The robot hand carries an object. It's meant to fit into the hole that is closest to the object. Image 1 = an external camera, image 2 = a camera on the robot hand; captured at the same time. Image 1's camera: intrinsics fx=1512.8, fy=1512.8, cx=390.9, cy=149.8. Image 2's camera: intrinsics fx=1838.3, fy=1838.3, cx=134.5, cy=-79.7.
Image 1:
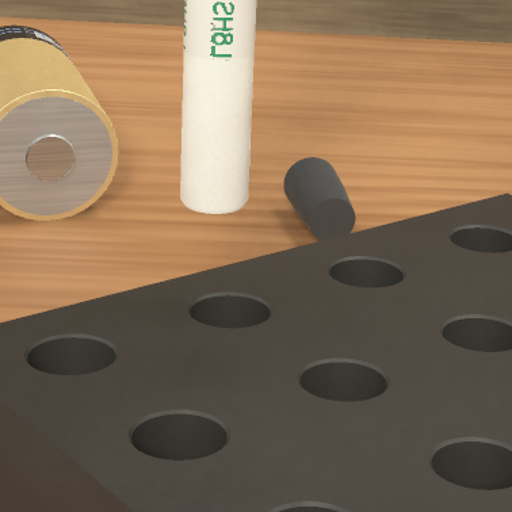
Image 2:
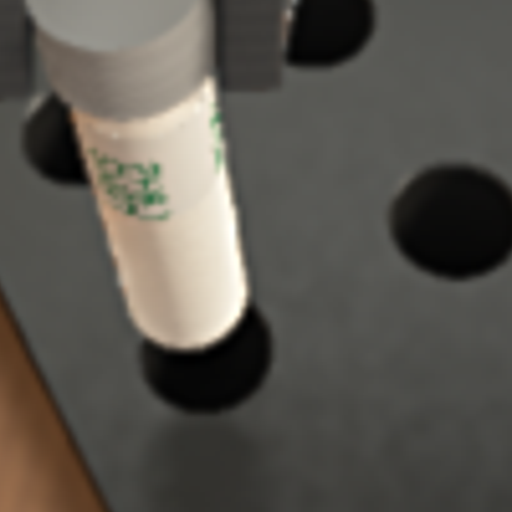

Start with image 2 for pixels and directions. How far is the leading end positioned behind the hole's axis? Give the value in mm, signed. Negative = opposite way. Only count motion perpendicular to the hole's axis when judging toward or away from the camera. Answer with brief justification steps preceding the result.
Image 2: leading end at (186, 296), hole at (204, 349)
Image 1: leading end at (214, 202), hole at (230, 309)
Let g be the gap along the axis, d the offset away from image 2's camera, and s the offset to the right in image 2
s ≈ -0.6 mm
In image 2 it looks 5.1 mm out along the axis: 0.42 g + 0.91 d = 5.1
In image 1 it looks 17.5 mm out along the axis: 0.91 g + 0.15 d - 0.39 s = 17.5
Solving: g = 19.5 mm, d = -3.4 mm
Final answer: -3.4
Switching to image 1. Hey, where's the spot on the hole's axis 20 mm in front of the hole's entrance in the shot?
(234, 199)
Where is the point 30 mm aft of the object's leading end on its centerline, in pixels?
(219, 26)
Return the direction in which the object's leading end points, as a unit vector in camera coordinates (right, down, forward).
[-0.07, 0.95, 0.32]
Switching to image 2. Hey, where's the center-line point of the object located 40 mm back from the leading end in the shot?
(135, 69)
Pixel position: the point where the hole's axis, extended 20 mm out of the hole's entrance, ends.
(185, 262)
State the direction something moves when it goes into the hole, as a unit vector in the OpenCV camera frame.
[0.12, 0.60, 0.79]
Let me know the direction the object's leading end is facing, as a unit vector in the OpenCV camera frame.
[0.12, 0.60, 0.79]
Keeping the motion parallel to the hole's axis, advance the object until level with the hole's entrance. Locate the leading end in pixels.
(205, 379)
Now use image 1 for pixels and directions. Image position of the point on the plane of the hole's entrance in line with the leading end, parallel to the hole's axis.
(210, 310)
